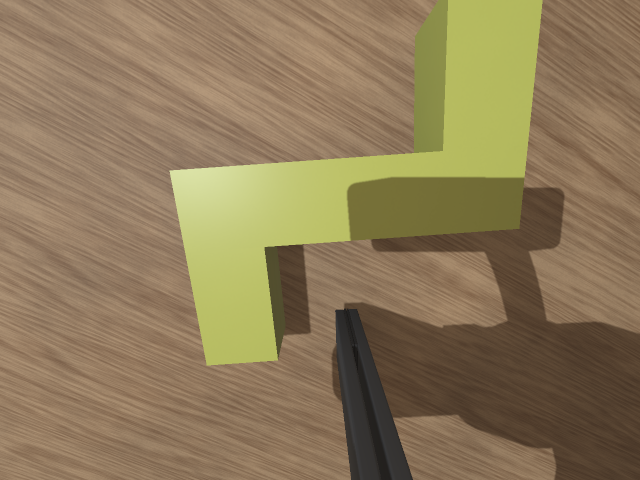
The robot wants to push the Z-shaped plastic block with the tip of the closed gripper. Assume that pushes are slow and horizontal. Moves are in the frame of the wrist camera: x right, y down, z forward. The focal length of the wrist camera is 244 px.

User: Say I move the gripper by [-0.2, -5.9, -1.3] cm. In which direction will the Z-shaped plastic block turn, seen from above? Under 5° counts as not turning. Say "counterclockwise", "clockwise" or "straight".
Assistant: straight
